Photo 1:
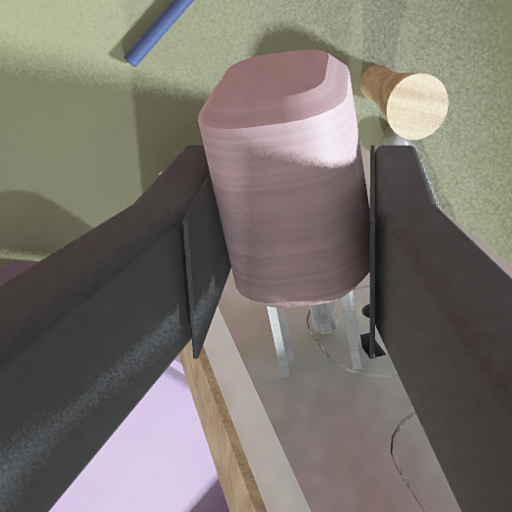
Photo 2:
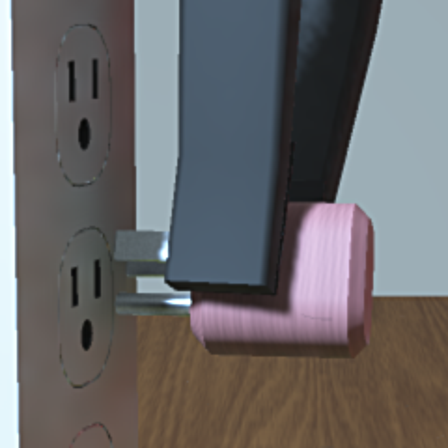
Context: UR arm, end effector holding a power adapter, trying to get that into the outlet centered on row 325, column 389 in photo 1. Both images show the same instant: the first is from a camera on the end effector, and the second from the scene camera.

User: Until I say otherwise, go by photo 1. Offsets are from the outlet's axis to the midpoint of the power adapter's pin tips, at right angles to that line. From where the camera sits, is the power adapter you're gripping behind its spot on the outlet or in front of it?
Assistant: In front

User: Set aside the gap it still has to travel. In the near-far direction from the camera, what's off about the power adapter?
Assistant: It's too near the camera.

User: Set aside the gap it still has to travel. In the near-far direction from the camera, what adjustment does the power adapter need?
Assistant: Move it farther from the camera.

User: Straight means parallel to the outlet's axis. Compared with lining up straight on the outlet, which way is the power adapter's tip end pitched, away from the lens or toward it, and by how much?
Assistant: Away from the lens, 3°

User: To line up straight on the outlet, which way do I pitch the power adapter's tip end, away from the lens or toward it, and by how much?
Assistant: Toward the lens, 3°

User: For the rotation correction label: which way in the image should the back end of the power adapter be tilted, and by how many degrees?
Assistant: Right, 8°

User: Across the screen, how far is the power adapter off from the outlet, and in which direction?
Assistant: 12.5 mm to the left

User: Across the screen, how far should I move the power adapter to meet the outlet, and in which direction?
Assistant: 12.5 mm to the right

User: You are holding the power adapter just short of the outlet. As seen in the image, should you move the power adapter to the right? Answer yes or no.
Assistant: Yes

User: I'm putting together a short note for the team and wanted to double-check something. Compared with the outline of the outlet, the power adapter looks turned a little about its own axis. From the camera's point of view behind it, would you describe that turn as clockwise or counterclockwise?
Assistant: Clockwise

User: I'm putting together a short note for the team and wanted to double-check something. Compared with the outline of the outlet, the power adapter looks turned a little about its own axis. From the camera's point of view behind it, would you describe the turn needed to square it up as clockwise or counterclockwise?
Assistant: Counterclockwise

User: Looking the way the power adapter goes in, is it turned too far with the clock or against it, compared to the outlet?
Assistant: With it
